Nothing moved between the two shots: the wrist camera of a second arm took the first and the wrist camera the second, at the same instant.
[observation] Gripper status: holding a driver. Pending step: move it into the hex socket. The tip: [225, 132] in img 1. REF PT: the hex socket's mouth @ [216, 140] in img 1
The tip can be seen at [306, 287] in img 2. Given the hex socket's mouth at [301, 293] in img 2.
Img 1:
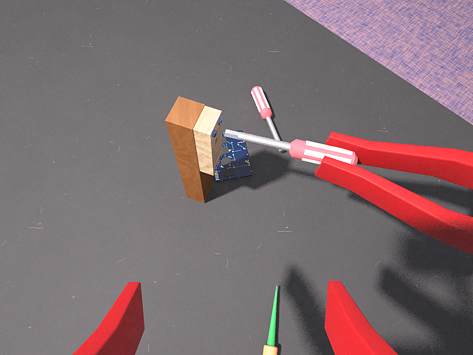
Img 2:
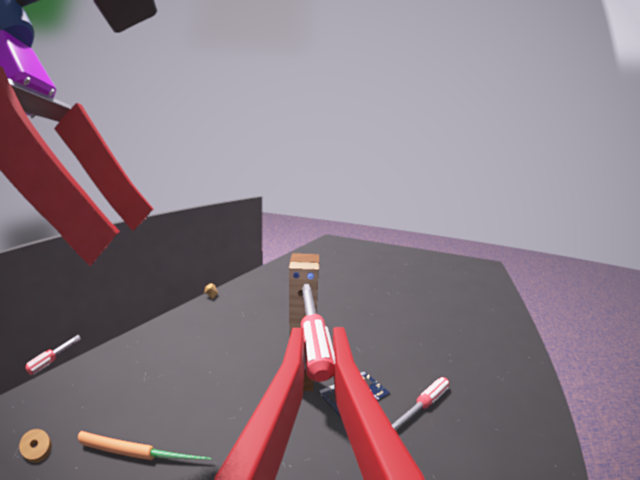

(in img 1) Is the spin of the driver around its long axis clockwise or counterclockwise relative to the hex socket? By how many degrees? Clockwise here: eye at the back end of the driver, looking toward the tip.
Unclear from this view: somewhere between 6° clockwise and 26° counterclockwise. A closer look or another angle would help.
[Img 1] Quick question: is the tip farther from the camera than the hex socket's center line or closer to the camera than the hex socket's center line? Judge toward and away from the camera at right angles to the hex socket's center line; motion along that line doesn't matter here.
Closer
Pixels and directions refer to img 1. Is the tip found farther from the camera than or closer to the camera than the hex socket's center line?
Closer
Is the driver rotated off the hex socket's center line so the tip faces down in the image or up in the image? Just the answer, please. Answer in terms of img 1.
Down
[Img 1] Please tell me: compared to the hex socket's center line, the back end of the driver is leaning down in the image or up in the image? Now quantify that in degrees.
5° up
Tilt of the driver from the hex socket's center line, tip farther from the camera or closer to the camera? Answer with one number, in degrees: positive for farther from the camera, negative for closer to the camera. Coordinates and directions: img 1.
-3
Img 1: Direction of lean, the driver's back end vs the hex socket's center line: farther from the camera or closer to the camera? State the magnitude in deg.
3° farther
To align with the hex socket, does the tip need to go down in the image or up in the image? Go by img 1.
Down
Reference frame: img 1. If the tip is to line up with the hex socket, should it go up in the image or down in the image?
Down
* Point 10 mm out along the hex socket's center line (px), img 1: [228, 144]
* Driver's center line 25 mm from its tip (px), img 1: [259, 140]
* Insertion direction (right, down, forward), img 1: [-0.94, -0.32, 0.12]
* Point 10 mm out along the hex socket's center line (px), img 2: [300, 299]
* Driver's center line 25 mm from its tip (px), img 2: [309, 303]
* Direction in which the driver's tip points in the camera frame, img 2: [-0.11, -0.26, 0.96]
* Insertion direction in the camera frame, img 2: [-0.01, -0.26, 0.97]
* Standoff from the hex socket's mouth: 6 mm
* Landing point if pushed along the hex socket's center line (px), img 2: [306, 284]
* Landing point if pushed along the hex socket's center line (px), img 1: [218, 130]
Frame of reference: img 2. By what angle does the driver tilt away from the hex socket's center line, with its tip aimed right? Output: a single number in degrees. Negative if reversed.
-6
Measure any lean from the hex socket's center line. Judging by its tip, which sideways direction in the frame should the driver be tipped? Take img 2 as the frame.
Right
